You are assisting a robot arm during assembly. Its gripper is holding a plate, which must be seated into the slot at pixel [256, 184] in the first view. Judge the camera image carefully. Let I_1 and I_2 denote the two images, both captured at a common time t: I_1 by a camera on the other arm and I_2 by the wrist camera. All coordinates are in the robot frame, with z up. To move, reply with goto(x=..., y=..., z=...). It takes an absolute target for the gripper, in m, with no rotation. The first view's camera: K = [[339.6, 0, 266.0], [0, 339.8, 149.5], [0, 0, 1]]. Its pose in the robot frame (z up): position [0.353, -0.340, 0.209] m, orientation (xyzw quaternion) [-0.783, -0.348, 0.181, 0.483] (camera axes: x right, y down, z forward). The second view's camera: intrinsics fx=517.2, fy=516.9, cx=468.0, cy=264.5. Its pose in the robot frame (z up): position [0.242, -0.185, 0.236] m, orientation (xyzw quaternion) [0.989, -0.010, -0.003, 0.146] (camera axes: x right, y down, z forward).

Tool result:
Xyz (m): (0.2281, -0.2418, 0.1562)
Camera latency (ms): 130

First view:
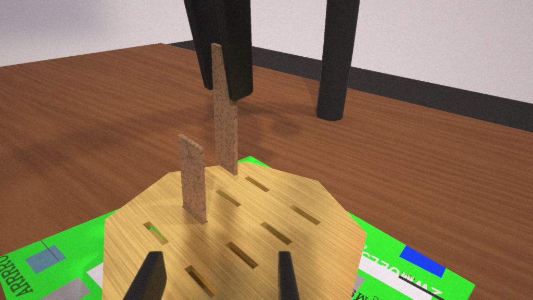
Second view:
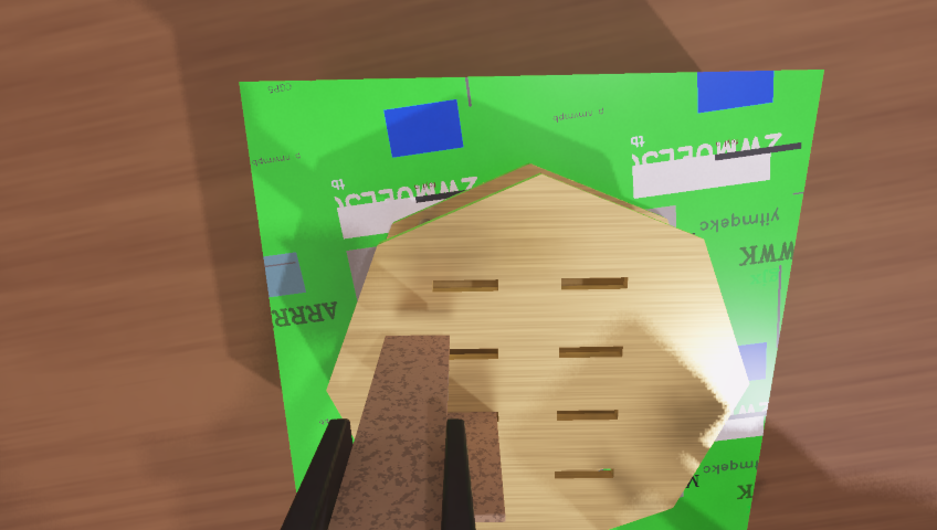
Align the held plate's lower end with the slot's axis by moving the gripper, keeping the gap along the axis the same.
goto(x=0.2405, y=-0.2304, z=0.1562)
